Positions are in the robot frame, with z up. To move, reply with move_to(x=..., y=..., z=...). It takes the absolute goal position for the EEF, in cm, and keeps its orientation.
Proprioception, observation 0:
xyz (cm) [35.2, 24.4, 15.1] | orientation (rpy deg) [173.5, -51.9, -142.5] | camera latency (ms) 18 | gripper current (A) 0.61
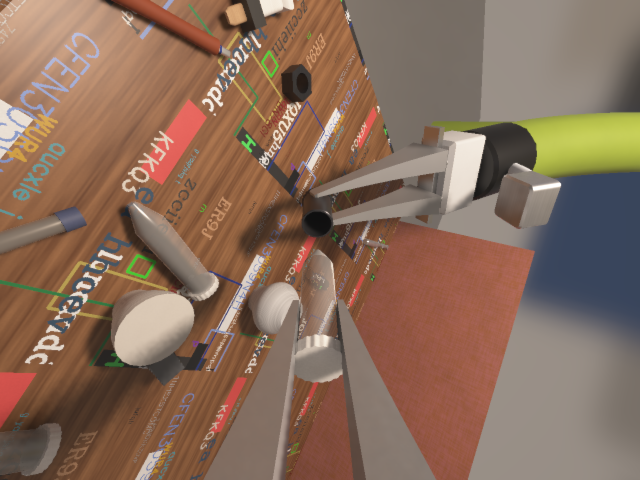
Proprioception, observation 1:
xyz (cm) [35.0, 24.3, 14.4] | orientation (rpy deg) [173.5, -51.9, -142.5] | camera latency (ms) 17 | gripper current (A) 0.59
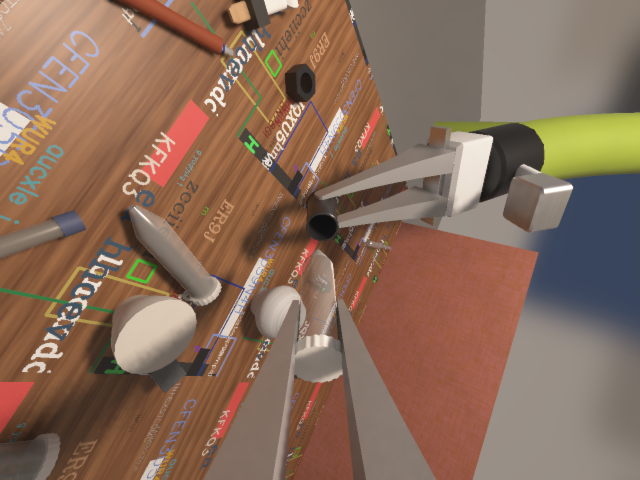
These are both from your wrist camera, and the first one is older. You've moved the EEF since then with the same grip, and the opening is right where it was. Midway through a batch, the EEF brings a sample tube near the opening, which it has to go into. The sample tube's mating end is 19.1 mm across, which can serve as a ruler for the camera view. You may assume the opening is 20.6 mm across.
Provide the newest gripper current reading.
0.59 A
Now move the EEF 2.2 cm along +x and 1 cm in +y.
move_to(x=37.2, y=25.3, z=14.4)
